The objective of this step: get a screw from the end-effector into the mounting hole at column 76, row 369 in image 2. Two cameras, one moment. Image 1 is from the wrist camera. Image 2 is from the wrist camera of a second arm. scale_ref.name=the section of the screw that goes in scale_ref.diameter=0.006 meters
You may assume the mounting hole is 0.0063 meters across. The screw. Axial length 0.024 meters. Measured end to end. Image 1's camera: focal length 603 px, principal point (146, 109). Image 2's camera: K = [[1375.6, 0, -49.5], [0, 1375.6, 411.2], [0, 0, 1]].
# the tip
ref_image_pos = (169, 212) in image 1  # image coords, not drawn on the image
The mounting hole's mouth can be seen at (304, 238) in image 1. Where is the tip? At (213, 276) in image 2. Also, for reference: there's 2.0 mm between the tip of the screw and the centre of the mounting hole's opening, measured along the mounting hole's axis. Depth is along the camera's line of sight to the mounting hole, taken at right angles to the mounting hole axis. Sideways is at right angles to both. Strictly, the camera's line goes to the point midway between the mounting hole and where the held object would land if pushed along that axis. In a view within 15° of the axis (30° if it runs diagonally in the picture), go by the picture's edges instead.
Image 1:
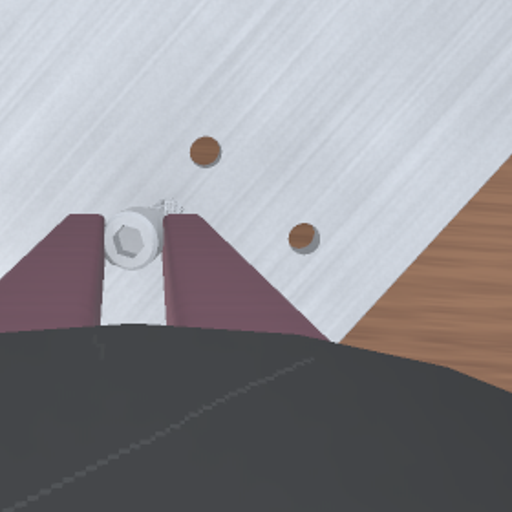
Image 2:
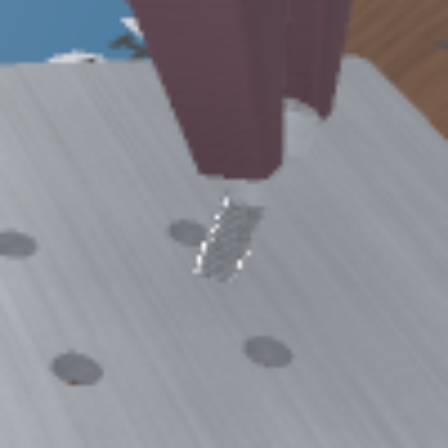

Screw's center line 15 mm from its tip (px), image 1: (146, 229)
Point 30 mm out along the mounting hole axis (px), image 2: (126, 156)
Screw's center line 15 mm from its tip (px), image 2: (258, 171)
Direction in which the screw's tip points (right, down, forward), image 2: [-0.29, 0.84, 0.45]
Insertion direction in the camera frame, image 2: [-0.12, 0.74, 0.67]
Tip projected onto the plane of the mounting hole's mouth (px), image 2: (210, 289)
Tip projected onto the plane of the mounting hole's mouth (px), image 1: (169, 210)

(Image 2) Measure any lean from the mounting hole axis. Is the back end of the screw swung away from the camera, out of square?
Yes

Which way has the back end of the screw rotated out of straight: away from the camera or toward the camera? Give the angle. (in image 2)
Away from the camera, 16°

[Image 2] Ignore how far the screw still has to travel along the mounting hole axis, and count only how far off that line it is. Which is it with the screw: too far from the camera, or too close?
Too far from the camera, 23 mm.
